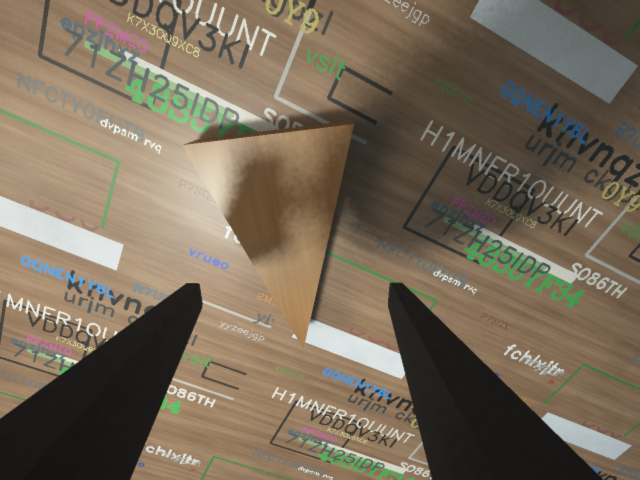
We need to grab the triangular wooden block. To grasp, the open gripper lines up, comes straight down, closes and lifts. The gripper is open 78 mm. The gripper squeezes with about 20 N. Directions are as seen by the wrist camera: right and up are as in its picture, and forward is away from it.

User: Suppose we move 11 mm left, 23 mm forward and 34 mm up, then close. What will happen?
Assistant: It's held firmly, and lifts cleanly.
